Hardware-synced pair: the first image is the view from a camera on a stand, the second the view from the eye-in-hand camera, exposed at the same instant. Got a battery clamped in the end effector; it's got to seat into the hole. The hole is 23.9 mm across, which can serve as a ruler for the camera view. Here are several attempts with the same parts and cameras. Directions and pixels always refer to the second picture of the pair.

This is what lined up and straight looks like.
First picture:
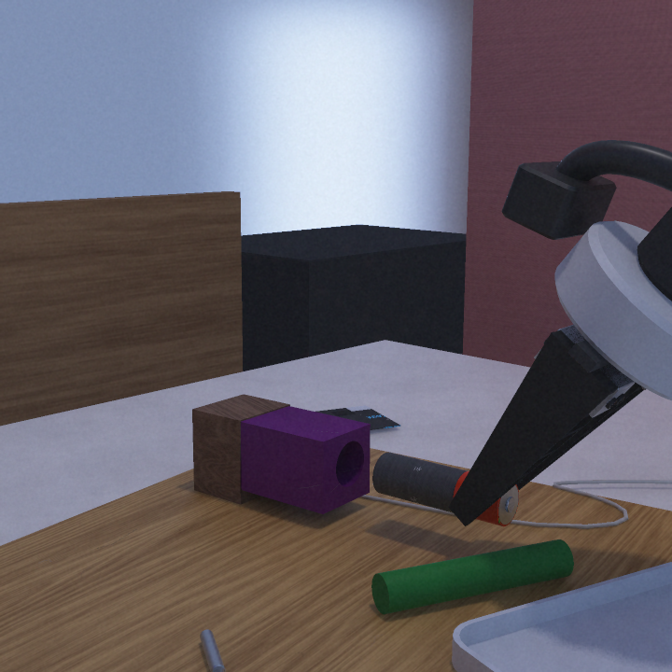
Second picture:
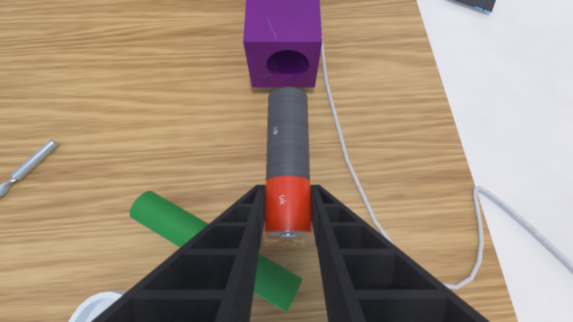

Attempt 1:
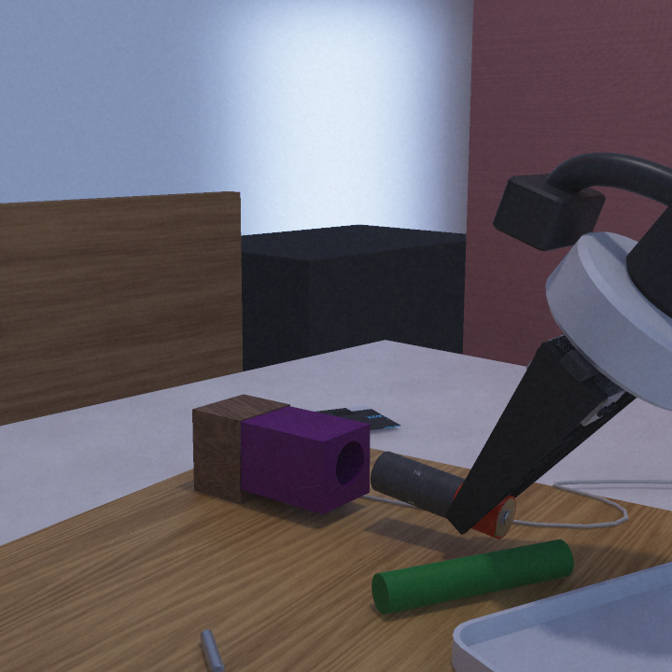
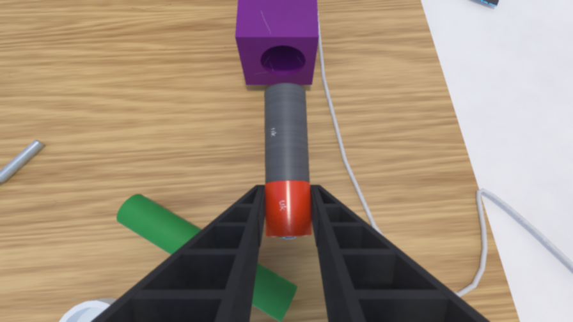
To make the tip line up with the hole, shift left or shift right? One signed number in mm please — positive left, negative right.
1.1

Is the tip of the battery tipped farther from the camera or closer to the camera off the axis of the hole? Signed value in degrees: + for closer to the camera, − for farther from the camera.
7

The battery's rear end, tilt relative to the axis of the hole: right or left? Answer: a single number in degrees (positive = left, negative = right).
-2

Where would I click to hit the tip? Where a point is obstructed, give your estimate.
(285, 92)

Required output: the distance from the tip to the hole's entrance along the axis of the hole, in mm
19.1 mm

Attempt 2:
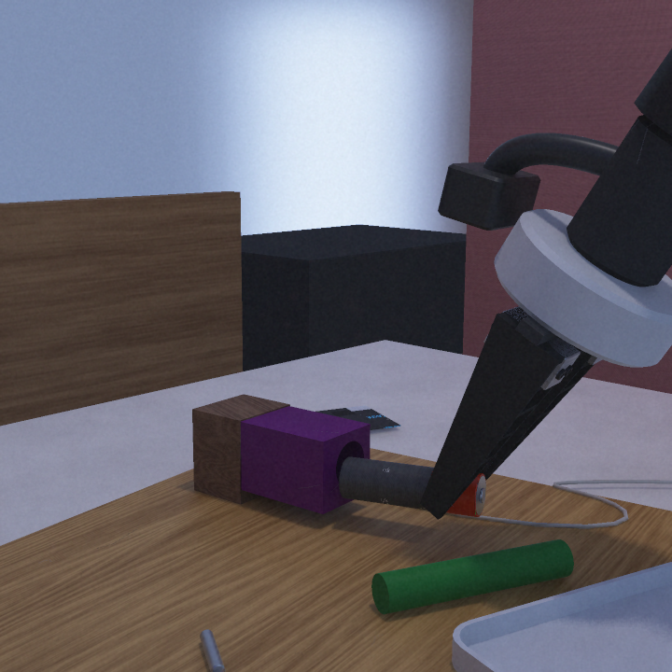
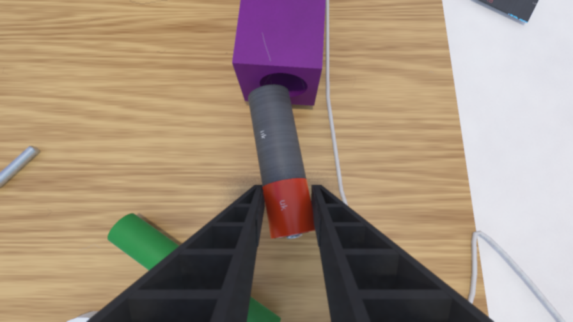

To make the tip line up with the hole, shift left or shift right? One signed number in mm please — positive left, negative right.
-7.1

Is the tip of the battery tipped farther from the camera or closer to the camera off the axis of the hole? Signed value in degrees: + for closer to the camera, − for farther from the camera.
-2

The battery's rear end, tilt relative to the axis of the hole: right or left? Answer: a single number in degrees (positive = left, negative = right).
-15

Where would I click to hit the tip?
(268, 95)

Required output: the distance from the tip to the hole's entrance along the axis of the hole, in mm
3.3 mm

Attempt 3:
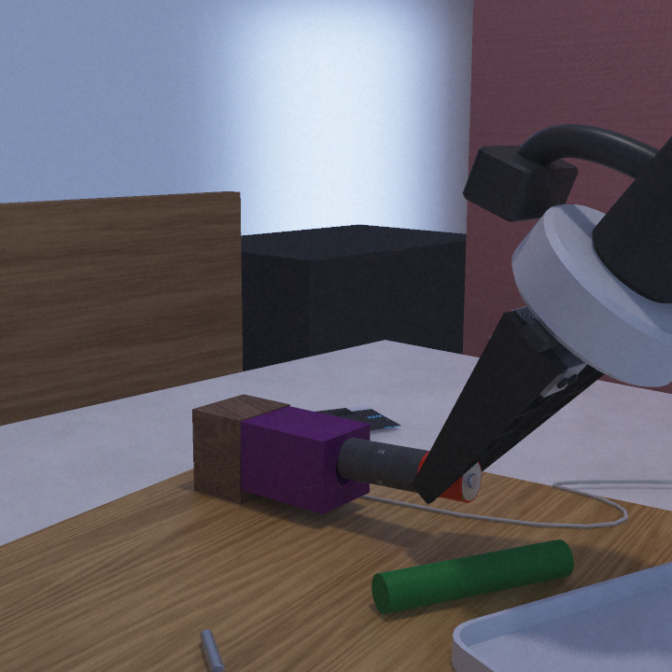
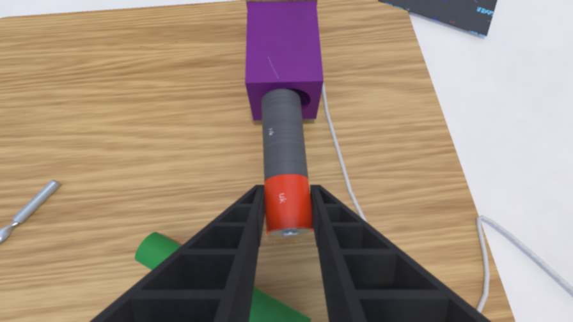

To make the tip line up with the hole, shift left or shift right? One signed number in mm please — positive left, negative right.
-4.6

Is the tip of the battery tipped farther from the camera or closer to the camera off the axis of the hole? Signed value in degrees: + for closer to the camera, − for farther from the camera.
-2

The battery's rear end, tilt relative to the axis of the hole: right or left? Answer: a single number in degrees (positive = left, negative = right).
-2

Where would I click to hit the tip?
(280, 100)

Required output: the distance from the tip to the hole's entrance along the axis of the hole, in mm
2.8 mm
